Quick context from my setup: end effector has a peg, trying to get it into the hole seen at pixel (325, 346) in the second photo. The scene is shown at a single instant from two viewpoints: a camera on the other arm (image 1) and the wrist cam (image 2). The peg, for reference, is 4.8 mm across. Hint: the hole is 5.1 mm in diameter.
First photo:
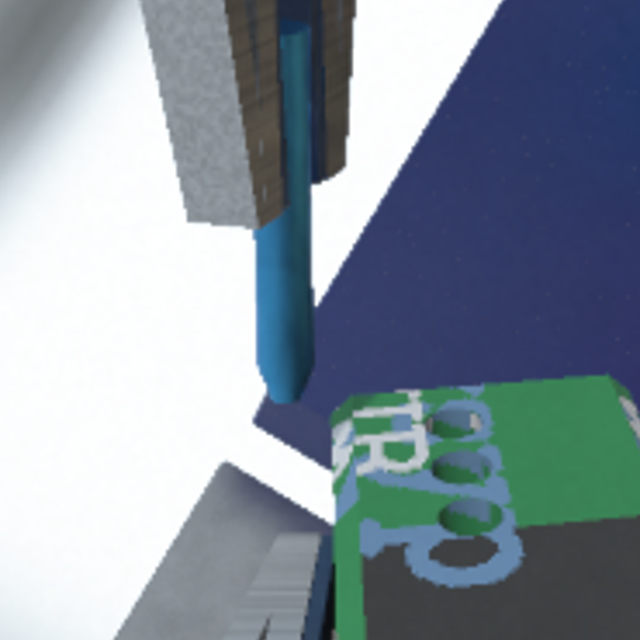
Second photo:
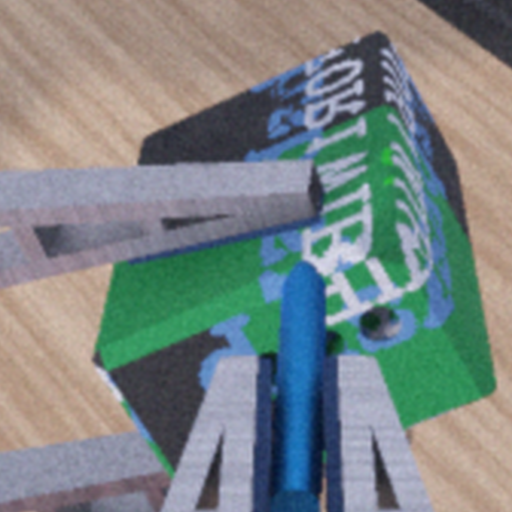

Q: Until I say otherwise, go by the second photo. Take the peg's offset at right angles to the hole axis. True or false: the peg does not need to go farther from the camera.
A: False
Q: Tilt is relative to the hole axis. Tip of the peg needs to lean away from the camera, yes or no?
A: Yes
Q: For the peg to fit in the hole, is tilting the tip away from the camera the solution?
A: Yes
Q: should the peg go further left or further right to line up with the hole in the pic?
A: further right
